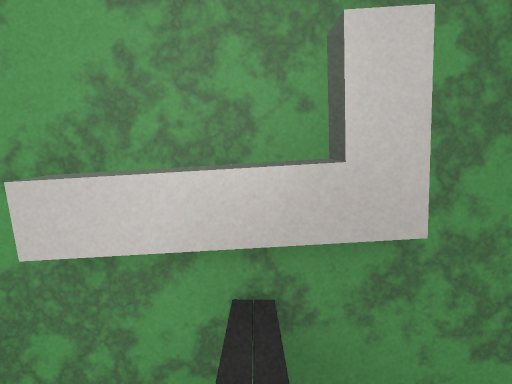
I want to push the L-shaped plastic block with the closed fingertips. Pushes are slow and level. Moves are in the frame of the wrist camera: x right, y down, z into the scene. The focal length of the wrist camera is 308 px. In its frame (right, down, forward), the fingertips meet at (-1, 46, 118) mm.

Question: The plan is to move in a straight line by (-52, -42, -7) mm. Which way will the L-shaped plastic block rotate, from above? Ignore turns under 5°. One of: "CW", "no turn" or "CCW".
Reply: CW
